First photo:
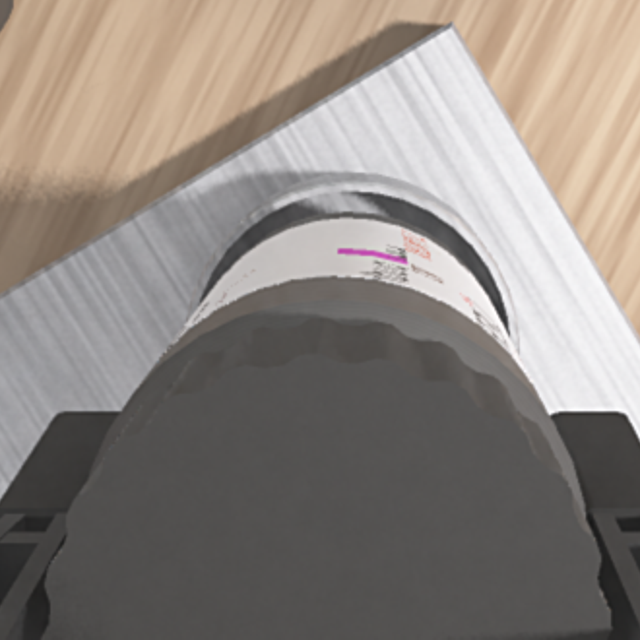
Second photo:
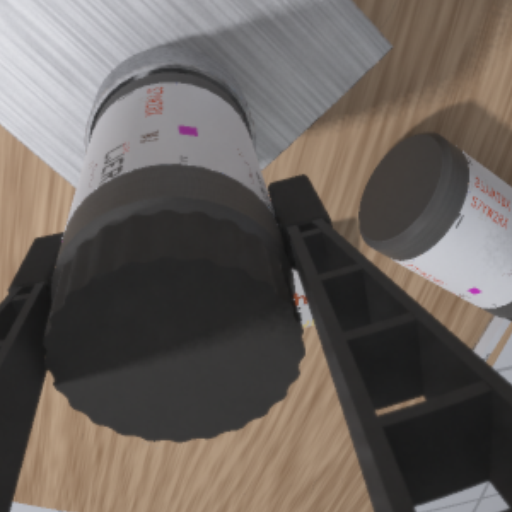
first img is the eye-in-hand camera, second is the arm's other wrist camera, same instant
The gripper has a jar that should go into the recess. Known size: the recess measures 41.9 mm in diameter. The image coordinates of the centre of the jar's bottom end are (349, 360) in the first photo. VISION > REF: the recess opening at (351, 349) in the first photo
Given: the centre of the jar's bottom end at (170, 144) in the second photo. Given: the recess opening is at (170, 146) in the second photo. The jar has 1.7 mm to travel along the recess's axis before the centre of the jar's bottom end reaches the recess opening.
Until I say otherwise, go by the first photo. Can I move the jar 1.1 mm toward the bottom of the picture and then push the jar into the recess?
Not yet. That move goes the wrong way. Shift the jar 1.1 mm toward the top of the picture. Then guide it straight in.
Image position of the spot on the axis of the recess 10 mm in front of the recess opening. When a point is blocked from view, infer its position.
(350, 367)
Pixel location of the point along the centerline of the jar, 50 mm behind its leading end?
(338, 491)
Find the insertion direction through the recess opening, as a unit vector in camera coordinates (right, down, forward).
[0.00, -0.07, 1.00]
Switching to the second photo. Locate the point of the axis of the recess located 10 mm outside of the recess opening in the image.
(170, 163)
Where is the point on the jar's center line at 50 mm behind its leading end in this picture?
(172, 256)
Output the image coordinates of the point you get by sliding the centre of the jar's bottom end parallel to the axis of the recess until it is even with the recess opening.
(170, 142)
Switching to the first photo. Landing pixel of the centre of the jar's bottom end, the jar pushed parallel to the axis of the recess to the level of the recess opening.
(349, 357)
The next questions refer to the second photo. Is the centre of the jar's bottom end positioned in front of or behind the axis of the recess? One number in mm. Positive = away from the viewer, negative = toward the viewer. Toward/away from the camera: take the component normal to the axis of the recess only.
-1.1
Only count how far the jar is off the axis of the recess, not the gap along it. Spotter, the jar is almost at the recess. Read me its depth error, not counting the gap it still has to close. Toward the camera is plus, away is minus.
+1.1 mm
